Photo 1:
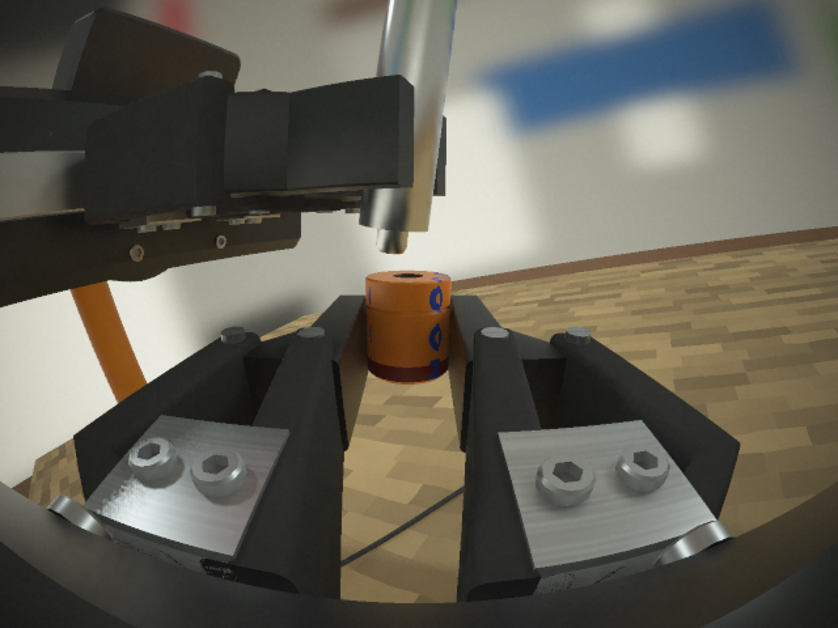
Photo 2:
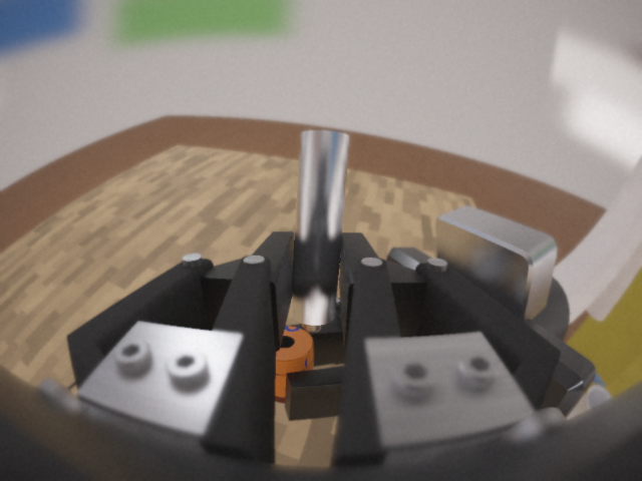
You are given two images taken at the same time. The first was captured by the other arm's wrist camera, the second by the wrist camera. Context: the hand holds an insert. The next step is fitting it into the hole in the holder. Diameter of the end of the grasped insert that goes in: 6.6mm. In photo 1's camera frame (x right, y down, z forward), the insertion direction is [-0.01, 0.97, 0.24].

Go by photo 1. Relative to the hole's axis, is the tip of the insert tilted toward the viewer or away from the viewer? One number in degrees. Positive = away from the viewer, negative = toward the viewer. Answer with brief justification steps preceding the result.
If it were straight, the insert would be seen about 85° from end-on
It's seen about 80° from end-on
Its back end leans 85 - 80 = 5° toward the viewer, so its tip points away from the viewer
Answer: +5
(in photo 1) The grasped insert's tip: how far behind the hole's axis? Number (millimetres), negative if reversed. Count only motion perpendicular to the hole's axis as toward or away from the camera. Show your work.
Photo 1: tip at x=390, y=251, hole at x=408, y=275
Photo 2: tip at x=312, y=328, hole at x=284, y=341
Let g be the gap along the axis, d the offset away from photo 1's camera, and s the offset to the right in photo 1
s ≈ -3.9 mm
In photo 1 it looks 5.1 mm out along the axis: 0.99 g + 0.14 d = 5.1
In photo 2 it looks 9.6 mm across the axis (right is positive): -0.98 d - 0.21 s = 9.6
Solving: g = 6.4 mm, d = -9.0 mm
Answer: -9.0
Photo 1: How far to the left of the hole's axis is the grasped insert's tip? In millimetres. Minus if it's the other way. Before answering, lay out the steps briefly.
Tip at x=390, y=251, hole at x=408, y=275
Gap along the axis ≈ 6.5 mm
Pushed straight in, it lands at x=391, y=281
Its miss has a component of 17.1 px to the left
Scale that way ≈ 4.42 px/mm
Offset = 17.1 / 4.42 = 3.9 mm
Answer: +3.9
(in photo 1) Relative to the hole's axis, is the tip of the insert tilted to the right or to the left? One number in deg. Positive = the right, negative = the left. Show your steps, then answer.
Tip at x=390, y=251
50 mm back along its center line: x=419, y=25
If it were straight, that would be at x=393, y=33
The difference has a component of 24.7 px to the right
At about 4.68 px/mm, that's 24.7 / 4.68 = 5.3 mm
Its back end leans asin(5.3 / 50) = 6° that way, so its tip points to the left
Answer: -6
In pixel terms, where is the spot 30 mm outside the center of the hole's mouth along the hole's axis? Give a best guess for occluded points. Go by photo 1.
x=409, y=149
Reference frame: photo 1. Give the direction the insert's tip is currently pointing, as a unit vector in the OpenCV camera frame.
[-0.12, 0.94, 0.33]
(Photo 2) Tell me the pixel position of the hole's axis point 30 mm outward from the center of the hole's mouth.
x=280, y=265
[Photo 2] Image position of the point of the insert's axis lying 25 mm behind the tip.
x=316, y=258
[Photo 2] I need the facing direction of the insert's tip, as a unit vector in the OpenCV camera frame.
[-0.07, 0.98, 0.19]
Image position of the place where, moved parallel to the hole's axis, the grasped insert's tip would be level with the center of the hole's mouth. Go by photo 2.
x=312, y=343
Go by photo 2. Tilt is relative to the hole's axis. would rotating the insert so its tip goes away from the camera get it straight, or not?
yes
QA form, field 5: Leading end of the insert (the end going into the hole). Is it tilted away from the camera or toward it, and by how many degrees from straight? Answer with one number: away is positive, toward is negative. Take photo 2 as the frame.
-7°
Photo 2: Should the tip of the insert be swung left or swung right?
It should be swung right.
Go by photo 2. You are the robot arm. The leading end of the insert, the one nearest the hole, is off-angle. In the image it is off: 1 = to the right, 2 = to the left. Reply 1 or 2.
2
